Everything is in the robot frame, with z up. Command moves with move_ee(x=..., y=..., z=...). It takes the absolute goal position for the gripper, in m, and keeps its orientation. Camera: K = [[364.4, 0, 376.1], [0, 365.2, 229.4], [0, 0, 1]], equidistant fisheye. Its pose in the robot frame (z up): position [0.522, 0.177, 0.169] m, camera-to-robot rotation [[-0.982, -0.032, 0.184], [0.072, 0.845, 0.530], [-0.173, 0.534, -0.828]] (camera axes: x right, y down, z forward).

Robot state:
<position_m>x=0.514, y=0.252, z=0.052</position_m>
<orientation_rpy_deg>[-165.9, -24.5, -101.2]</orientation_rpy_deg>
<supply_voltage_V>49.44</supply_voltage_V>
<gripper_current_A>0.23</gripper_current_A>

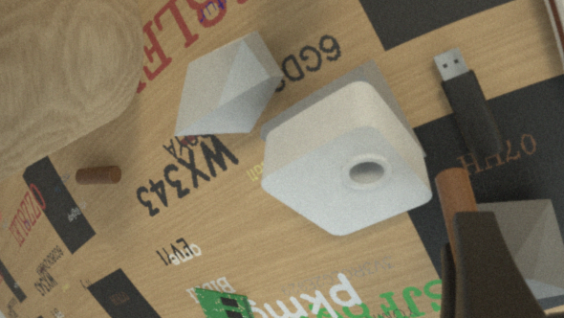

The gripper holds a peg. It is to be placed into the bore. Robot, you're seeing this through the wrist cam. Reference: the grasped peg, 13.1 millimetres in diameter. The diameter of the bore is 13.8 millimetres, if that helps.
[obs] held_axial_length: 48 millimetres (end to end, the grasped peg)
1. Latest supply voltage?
49.44 V
